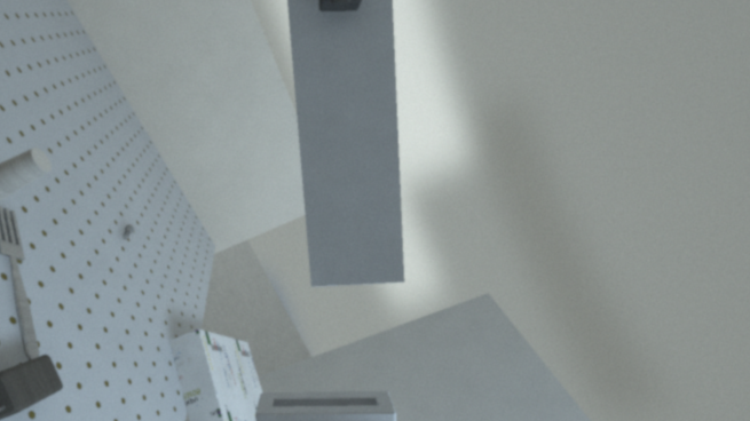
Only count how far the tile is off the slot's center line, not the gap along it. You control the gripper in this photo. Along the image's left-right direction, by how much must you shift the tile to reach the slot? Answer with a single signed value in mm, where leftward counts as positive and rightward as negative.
+10 mm
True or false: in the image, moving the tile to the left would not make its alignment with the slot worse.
True
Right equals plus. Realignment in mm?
-10 mm
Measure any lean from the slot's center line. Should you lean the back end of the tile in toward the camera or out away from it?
toward
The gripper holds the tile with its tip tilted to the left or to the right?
The tip is tilted to the right.
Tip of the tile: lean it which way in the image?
Left
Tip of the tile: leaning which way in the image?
Right
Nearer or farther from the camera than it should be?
farther
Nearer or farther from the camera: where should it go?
nearer
